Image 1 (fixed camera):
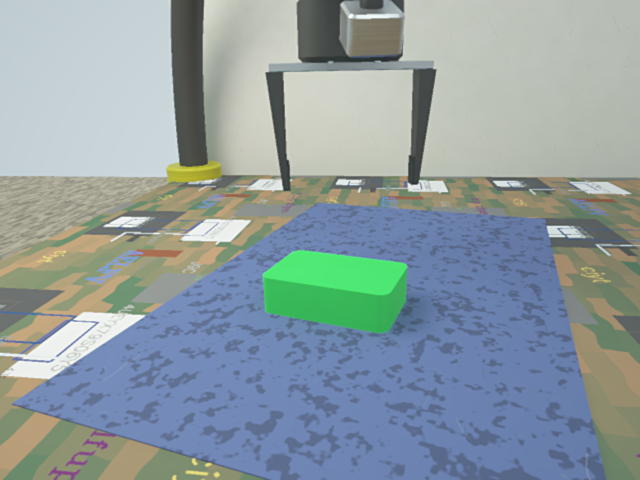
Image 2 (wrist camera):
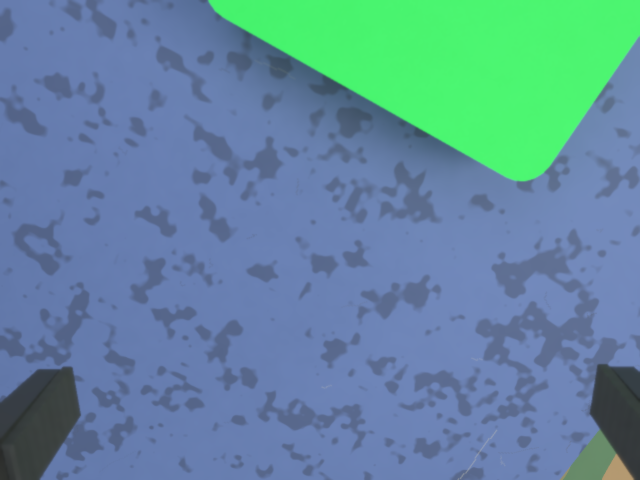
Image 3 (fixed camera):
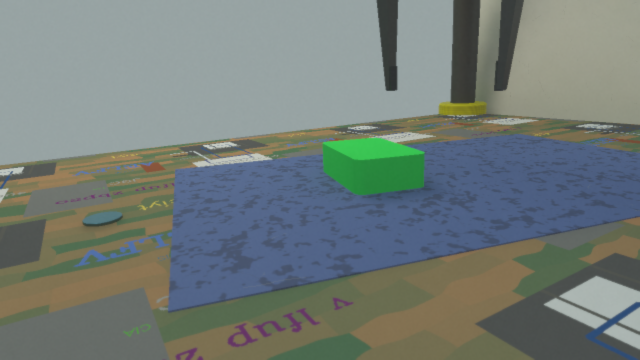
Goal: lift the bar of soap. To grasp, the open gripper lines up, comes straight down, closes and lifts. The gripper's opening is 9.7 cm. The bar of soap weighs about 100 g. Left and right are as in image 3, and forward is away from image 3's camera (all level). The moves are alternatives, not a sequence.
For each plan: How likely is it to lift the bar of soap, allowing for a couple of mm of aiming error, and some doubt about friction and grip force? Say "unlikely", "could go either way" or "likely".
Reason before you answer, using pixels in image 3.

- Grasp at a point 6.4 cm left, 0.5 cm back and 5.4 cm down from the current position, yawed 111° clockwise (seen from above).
Open fingertips: [320, 161] and [412, 149]
Their height above the table: 1.3 cm
Way in: clear.
The fingers overlap it by 1.3 cm from their tips.
Width at the pads: 5.9 cm
Once gripped, the pads press on it about 10° from head-on.
Weight: about 100 g
Center of mass: [369, 162], 2.8 cm horizontally from the middle of where it's gripped
The pads can hold that.
Answer: likely

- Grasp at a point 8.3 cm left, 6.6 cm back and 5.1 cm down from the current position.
Open fingertips: [308, 160] and [408, 177]
Their height above the table: 1.6 cm
Way in: clear.
The fingers overlap it by 1.0 cm from their tips.
They meet a corner or a slope.
That's too steep for friction to hold.
Answer: unlikely

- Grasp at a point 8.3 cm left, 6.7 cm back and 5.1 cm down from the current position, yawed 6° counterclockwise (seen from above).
Open fingertips: [303, 161] and [412, 175]
Their height above the table: 1.6 cm
Way in: clear.
The fingers overlap it by 1.0 cm from their tips.
They meet a corner or a slope.
That's too steep for friction to hold.
Answer: unlikely

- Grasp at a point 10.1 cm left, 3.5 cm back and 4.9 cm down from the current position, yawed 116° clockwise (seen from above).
Open fingertips: [271, 164] and [379, 152]
Their height above the table: 1.8 cm
Way in: a finger hits the bar of soap at [383, 144].
Answer: unlikely

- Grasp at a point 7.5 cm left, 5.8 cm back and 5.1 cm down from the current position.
Open fingertips: [318, 158] and [418, 173]
Their height above the table: 1.6 cm
Way in: clear.
The fingers overlap it by 1.0 cm from their tips.
They meet a corner or a slope.
That's too steep for friction to hold.
Answer: unlikely

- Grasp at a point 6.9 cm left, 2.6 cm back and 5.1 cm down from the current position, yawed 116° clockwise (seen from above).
Open fingertips: [312, 162] and [414, 151]
Their height above the table: 1.6 cm
Way in: clear.
The fingers overlap it by 1.0 cm from their tips.
Width at the pads: 5.7 cm
Once gripped, the pads press on it about 5° from head-on.
Weight: about 100 g
Center of mass: [369, 162], 1.1 cm horizontally from the middle of where it's gripped
The pads can hold that.
Answer: likely
